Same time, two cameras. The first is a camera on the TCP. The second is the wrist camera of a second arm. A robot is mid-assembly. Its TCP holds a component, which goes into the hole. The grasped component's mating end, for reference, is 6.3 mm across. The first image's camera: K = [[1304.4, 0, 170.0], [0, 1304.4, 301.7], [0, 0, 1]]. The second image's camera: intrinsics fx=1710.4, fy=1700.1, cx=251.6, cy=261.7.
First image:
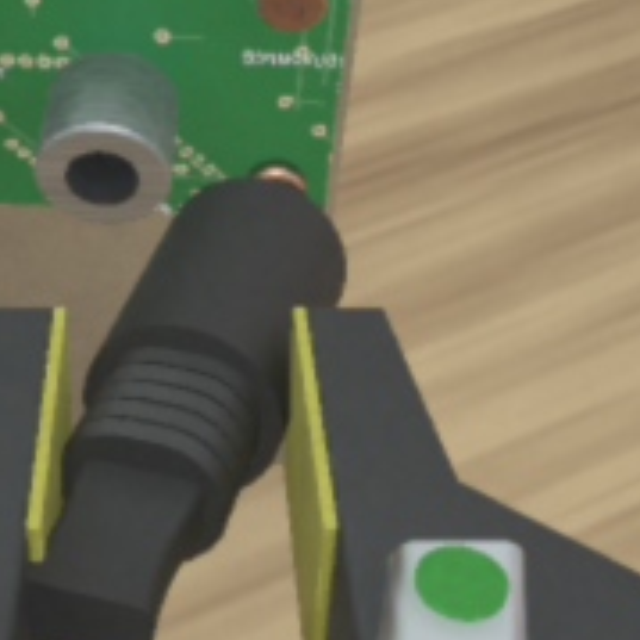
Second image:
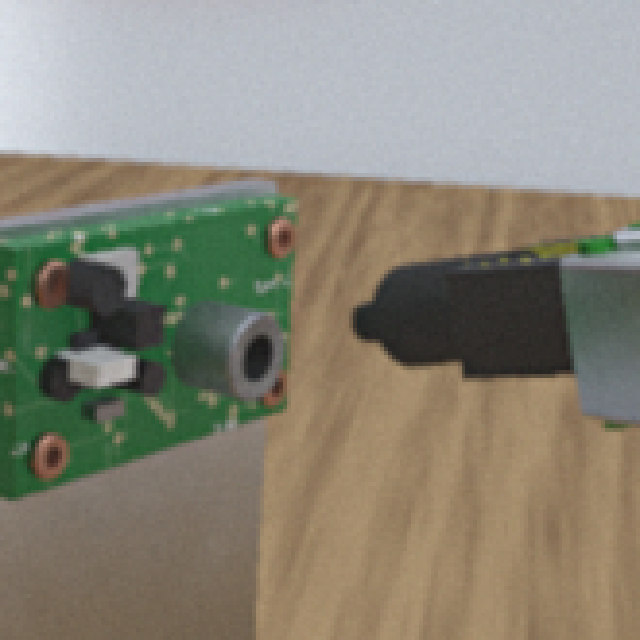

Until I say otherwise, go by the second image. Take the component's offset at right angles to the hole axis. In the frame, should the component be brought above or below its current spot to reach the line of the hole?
Below

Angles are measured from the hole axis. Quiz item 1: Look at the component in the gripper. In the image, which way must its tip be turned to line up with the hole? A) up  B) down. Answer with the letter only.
A

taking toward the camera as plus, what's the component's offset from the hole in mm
-15 mm

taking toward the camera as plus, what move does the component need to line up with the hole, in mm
+15 mm

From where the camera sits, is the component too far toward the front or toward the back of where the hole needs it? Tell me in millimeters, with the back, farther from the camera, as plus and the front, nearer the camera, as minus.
+15 mm

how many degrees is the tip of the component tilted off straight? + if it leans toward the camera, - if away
-18°

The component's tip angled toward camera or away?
away
